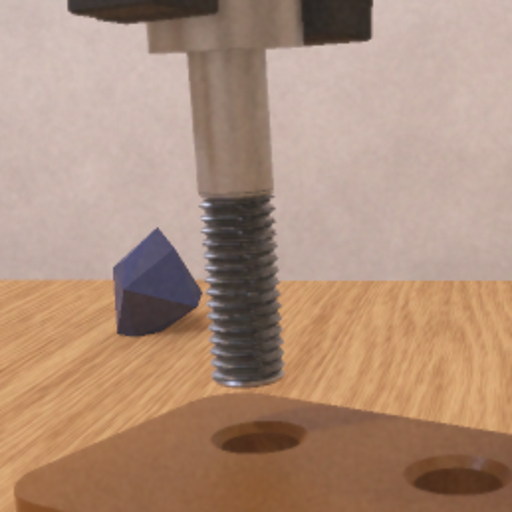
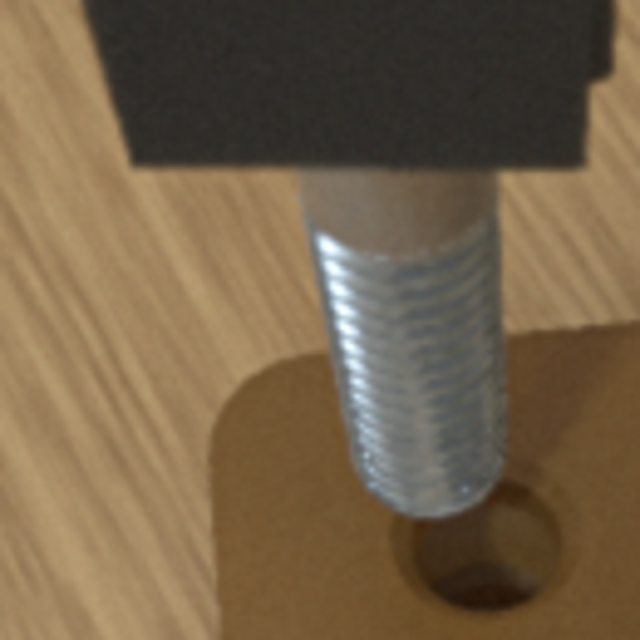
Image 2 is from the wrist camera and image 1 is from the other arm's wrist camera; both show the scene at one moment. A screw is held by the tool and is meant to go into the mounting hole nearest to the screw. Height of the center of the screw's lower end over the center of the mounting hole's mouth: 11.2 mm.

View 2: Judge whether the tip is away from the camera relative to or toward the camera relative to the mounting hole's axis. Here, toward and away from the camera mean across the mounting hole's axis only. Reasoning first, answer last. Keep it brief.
View 2: tip at (430, 452), mounting hole at (486, 534)
View 1: tip at (248, 378), mounting hole at (259, 436)
Let g be the gap along the axis, d the offset away from view 2's camera, and s the offset to the right in view 2
s ≈ -5.2 mm
In view 2 it looks 8.4 mm out along the axis: 0.48 g + 0.88 d + 0.03 s = 8.4
In view 1 it looks 12.6 mm out along the axis: 0.94 g + 0.26 d - 0.22 s = 12.6
Solving: g = 11.2 mm, d = 3.6 mm
So: away
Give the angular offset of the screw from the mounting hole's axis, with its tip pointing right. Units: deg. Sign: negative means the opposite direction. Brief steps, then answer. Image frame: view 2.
Tip at (430, 452)
30 mm back along its center line: (408, 261)
If it were straight, that would be at (412, 260)
The difference has a component of 3.9 px left
At about 11.97 px/mm, that's 3.9 / 11.97 = 0.3 mm
Its back end leans asin(0.3 / 30) = 1° that way, so its tip points right
So: 1
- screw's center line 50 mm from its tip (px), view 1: (232, 141)
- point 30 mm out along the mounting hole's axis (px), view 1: (252, 298)
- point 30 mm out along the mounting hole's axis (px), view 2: (479, 372)
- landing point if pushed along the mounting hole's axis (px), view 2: (436, 507)
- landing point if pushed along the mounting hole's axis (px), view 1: (251, 427)
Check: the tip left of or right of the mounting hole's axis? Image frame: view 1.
left
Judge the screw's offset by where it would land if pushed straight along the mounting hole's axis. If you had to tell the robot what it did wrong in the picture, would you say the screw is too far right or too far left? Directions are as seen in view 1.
I'd say it's too far left.
